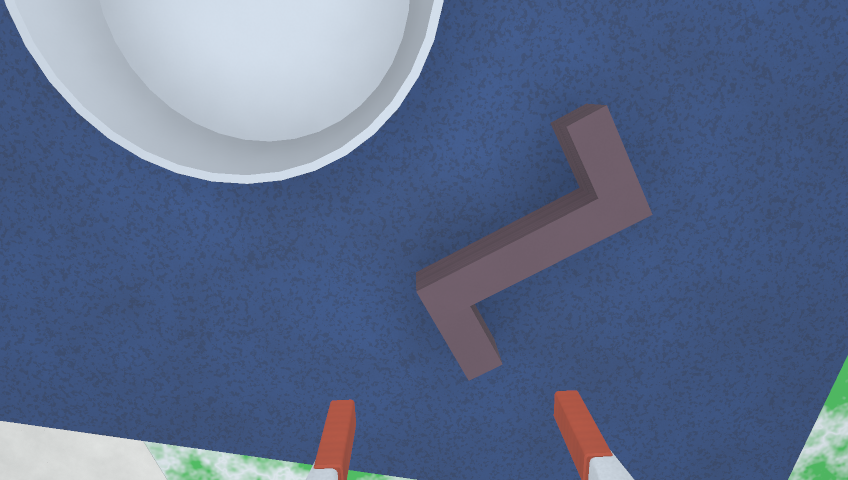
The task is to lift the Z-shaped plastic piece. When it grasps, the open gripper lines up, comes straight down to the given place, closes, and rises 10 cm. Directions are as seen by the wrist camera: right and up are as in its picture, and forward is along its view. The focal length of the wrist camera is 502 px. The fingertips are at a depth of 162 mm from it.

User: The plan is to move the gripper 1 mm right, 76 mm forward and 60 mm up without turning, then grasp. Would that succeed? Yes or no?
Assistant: No
